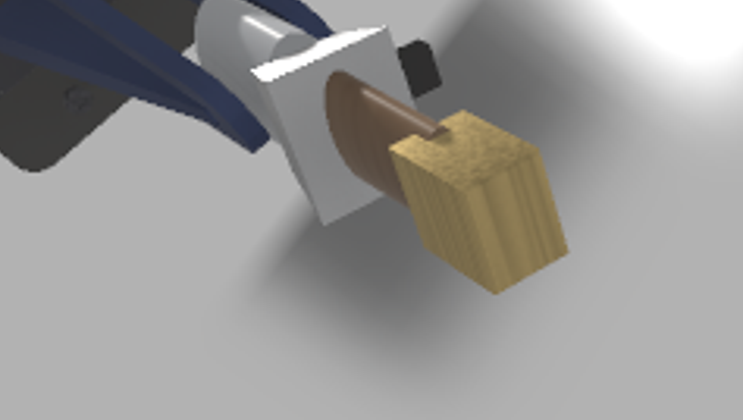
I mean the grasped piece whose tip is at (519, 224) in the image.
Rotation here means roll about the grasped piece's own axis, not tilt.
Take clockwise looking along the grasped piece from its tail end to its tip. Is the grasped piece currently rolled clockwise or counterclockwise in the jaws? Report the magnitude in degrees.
Counterclockwise, 18°
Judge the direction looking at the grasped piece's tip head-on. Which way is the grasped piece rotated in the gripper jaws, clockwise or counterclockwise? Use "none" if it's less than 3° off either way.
Clockwise
